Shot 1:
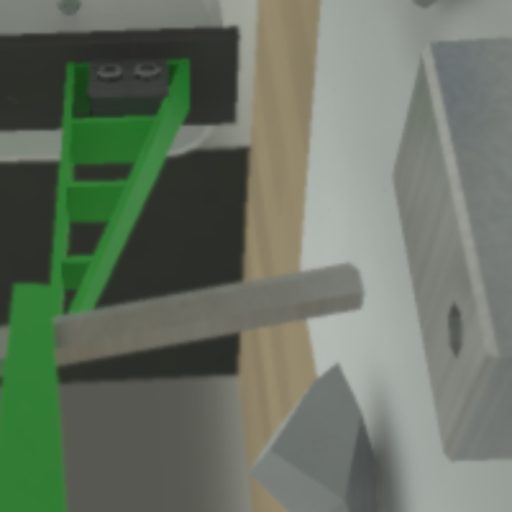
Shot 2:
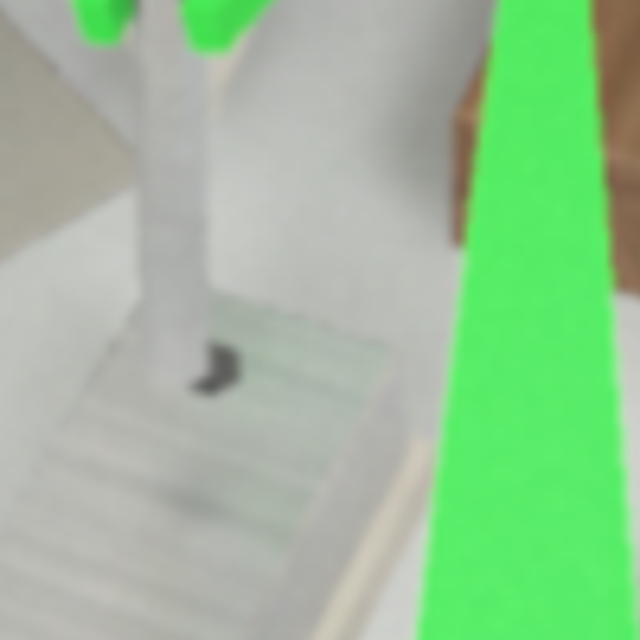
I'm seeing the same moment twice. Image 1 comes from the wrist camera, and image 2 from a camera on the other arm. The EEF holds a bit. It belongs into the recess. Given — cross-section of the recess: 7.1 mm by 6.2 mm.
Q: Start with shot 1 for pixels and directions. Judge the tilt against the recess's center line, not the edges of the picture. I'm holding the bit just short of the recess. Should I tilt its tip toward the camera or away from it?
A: Toward the camera.
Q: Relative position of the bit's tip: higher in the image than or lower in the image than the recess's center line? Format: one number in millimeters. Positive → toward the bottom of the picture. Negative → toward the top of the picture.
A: -6.1
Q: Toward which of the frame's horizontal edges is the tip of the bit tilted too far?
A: Toward the top edge
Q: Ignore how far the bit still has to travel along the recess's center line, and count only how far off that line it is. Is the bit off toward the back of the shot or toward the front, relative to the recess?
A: Toward the back
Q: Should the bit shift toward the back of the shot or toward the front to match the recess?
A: Toward the front
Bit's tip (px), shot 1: (358, 285)
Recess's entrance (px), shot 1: (455, 329)
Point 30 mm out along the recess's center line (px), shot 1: (207, 341)
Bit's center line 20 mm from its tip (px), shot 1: (203, 313)
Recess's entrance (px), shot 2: (208, 368)
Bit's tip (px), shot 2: (175, 369)
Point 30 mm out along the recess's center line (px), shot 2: (183, 157)
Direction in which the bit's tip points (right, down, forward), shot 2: [-0.10, 0.75, 0.65]
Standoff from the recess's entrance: 10.4 mm
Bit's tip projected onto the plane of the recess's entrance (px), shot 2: (185, 436)
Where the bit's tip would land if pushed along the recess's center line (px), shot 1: (441, 280)
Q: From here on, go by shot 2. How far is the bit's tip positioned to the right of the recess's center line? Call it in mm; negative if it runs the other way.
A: -3.1
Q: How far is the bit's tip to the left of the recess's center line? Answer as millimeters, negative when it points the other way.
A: 3.1
